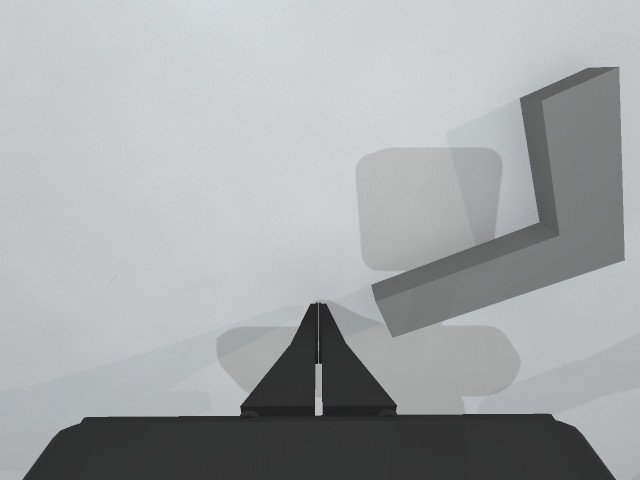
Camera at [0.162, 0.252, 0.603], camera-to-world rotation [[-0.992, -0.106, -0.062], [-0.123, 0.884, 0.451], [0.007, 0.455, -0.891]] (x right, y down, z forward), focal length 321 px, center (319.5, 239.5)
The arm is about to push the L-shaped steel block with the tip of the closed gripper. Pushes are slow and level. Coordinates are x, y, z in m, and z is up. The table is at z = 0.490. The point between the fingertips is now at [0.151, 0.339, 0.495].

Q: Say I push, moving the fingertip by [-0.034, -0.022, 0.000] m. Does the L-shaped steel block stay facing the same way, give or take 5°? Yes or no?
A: Yes
